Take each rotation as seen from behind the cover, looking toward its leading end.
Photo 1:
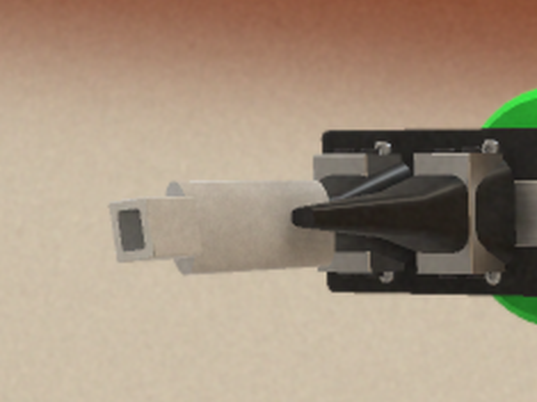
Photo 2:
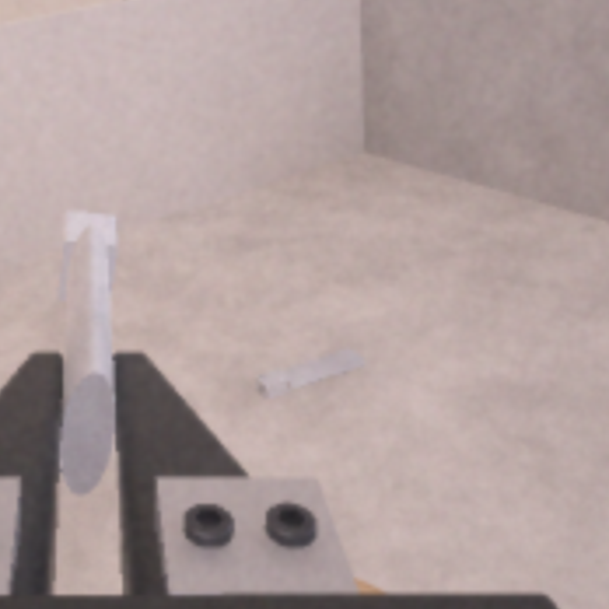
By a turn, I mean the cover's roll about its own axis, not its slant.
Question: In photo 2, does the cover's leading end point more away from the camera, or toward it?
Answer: Away
